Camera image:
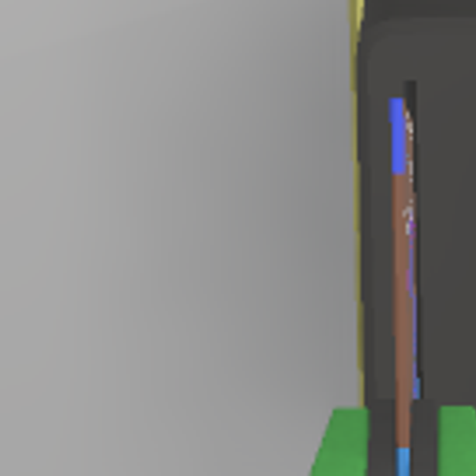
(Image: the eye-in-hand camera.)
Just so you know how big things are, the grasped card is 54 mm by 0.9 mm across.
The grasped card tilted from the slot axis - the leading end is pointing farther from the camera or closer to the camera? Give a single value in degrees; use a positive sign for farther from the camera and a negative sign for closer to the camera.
+18

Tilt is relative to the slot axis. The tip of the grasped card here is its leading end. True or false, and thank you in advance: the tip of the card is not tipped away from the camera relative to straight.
False
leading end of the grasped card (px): (413, 374)
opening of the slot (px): (415, 303)
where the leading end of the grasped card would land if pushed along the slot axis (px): (415, 303)
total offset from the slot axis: 0.0000 m
